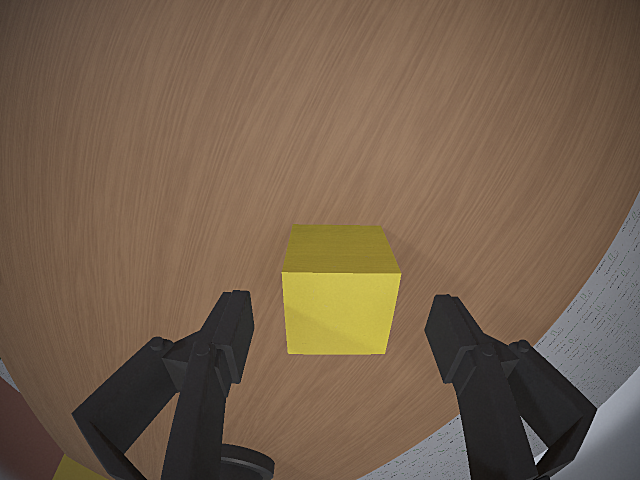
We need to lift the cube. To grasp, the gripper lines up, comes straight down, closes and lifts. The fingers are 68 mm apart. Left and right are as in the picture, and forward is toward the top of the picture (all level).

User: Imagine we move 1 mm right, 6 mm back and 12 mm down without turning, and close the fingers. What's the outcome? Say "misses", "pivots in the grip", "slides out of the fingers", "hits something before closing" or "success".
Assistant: success
